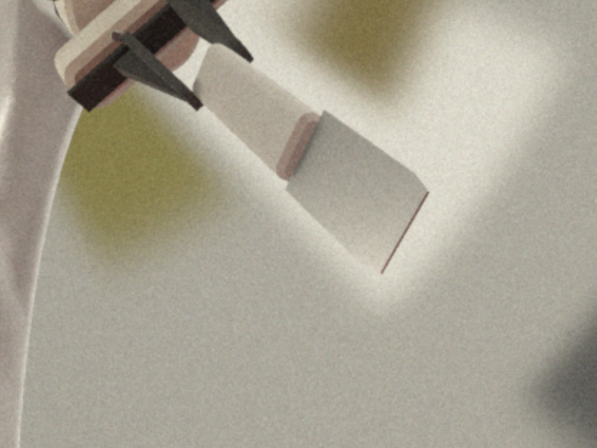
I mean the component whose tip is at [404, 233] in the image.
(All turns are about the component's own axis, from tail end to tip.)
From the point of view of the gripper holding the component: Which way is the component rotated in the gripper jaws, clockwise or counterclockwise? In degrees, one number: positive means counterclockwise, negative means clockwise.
-25.2
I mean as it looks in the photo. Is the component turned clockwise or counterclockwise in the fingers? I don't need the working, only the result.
counterclockwise
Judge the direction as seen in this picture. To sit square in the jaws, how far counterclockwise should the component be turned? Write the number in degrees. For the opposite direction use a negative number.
-25.2
